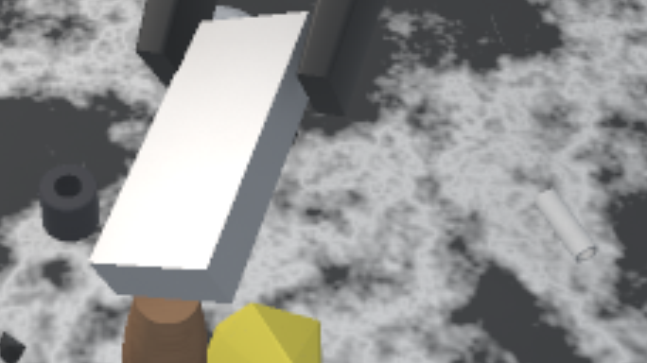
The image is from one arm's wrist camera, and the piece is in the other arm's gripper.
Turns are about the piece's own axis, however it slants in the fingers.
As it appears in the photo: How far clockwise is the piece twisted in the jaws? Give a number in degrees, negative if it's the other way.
-17
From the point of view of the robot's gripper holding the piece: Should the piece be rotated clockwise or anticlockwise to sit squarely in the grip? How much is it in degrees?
17° anticlockwise
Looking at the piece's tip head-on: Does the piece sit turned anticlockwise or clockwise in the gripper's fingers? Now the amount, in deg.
17° anticlockwise
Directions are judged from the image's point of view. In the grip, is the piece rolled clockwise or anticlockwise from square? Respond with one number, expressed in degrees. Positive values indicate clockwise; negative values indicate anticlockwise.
-17
